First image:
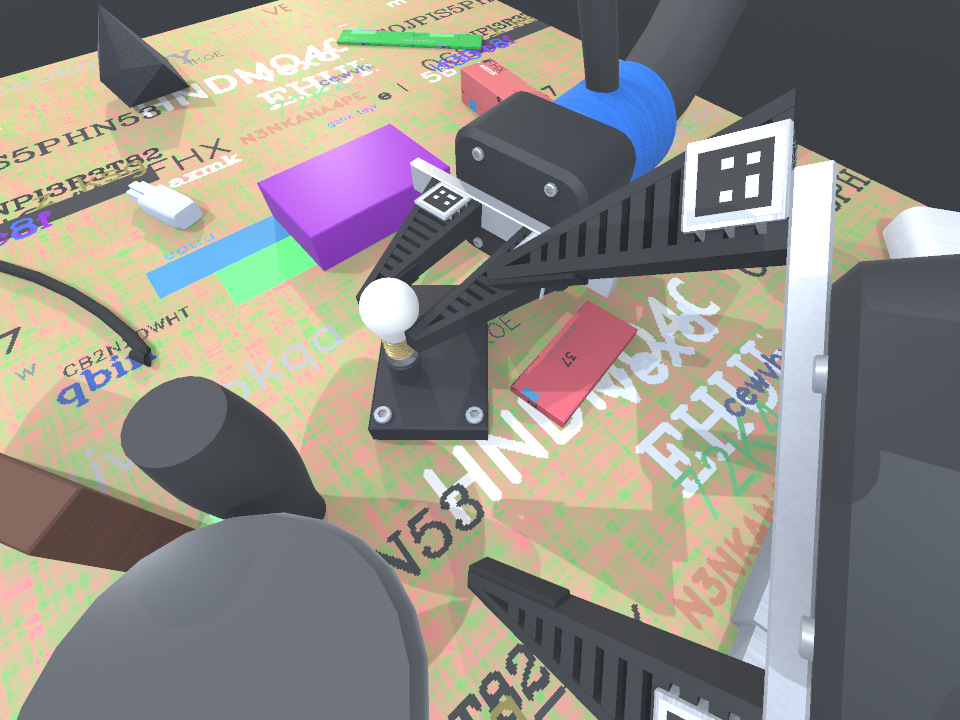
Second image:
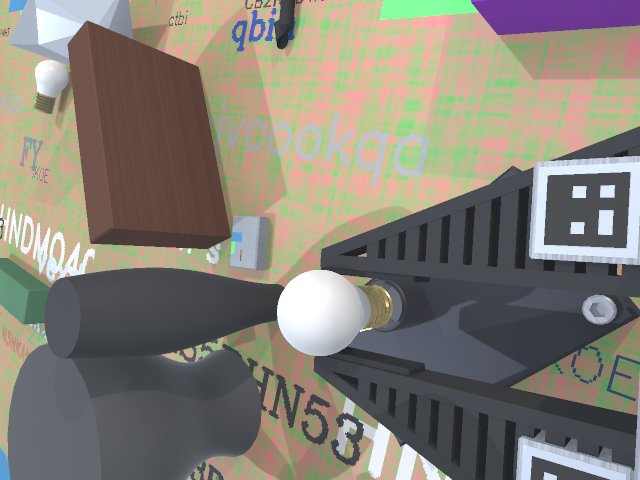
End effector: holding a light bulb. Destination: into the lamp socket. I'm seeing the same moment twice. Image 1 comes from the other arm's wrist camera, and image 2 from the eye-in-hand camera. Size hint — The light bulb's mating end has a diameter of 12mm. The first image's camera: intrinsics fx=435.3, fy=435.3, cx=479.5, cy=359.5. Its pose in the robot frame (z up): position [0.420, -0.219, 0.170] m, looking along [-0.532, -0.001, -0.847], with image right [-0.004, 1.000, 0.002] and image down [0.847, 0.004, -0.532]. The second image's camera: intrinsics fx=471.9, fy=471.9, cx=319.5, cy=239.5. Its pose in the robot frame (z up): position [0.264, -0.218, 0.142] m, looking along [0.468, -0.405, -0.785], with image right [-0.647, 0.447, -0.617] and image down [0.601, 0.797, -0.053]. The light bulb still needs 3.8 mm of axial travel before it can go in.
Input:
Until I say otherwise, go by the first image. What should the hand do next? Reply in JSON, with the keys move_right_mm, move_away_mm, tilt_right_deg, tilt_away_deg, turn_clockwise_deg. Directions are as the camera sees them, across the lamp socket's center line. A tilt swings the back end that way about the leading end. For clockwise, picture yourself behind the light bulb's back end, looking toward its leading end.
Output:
{"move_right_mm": 0.0, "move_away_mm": 0.0, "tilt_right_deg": 0, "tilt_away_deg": 0, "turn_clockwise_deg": 0}
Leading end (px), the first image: (400, 348)
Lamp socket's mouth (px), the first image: (402, 353)
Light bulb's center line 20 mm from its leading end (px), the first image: (391, 316)
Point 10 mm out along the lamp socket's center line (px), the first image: (398, 338)
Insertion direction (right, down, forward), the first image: [0.00, 0.53, 0.85]
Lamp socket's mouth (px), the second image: (382, 305)
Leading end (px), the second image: (375, 306)
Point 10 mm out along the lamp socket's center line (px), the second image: (362, 307)
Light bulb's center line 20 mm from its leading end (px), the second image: (332, 310)
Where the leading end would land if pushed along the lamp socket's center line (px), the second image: (382, 305)
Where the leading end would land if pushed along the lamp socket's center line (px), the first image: (402, 353)
